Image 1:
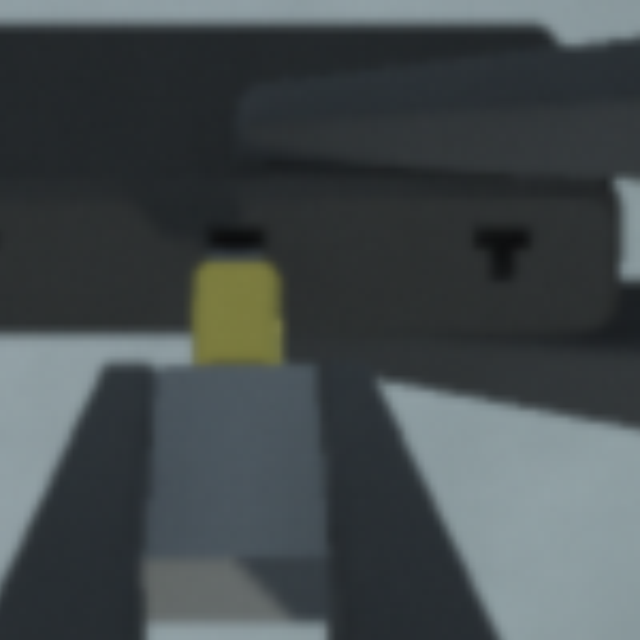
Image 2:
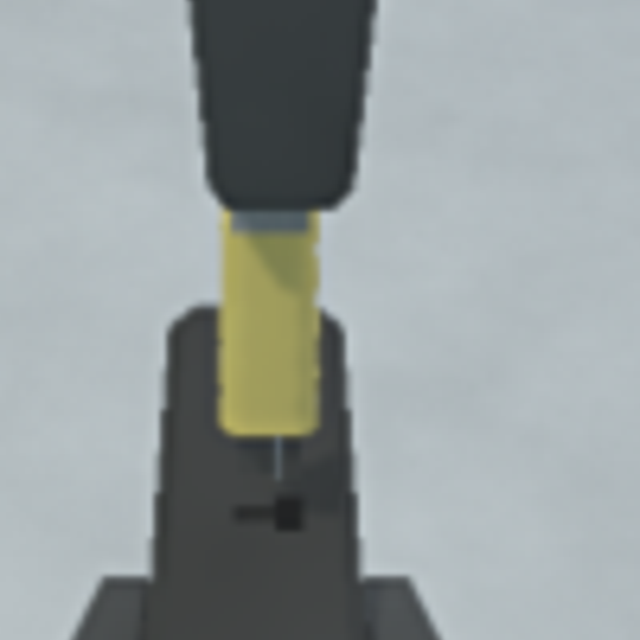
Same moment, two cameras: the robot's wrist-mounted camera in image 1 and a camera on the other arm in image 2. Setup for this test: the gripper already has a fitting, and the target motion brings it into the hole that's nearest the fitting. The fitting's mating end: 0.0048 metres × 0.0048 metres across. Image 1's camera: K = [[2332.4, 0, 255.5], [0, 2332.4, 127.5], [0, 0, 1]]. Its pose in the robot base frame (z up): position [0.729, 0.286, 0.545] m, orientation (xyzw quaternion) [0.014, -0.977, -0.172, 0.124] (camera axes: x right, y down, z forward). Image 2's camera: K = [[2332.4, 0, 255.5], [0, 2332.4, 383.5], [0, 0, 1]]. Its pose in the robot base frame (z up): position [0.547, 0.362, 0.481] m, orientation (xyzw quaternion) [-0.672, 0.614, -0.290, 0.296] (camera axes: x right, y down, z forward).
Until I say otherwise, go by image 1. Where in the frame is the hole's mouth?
(236, 255)
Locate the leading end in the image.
(236, 274)
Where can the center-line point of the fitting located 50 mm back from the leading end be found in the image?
(237, 583)
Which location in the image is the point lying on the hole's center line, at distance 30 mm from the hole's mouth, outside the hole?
(236, 415)
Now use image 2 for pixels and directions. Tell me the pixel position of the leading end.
(269, 467)
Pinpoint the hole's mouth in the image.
(268, 513)
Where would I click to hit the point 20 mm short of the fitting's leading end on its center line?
(269, 230)
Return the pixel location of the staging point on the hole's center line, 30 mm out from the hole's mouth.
(270, 155)
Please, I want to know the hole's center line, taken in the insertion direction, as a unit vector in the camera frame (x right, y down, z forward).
[0.00, 0.89, 0.47]
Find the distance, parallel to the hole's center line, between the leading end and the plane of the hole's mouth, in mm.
4.1 mm
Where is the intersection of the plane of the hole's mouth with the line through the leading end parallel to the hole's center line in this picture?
(268, 513)
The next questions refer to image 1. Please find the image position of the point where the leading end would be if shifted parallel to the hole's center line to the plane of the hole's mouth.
(236, 255)
